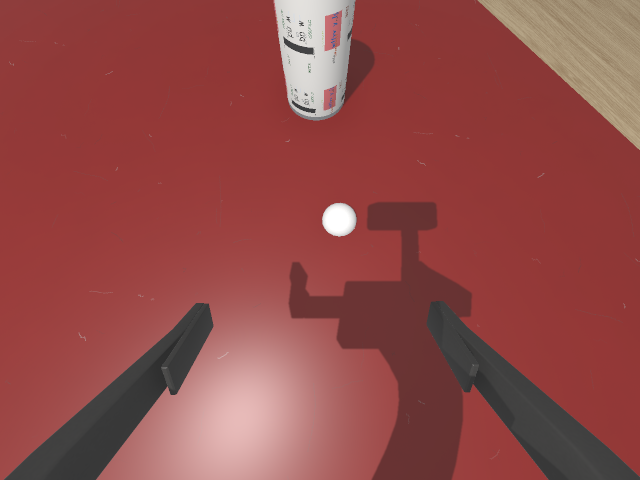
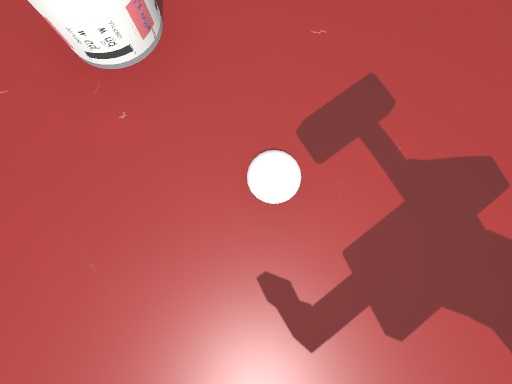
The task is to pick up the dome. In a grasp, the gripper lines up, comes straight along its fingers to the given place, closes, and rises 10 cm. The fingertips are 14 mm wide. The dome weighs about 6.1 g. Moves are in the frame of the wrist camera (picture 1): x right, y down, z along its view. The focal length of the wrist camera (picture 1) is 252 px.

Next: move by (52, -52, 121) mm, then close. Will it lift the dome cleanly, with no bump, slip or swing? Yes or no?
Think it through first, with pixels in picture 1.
Open fingertips: (320, 222) and (428, 222)
Their height above the table: 8 mm
Way in: clear.
The fingers overlap it by 8 mm from their tips.
They meet a corner or a slope.
That's too steep for friction to hold.
Answer: No
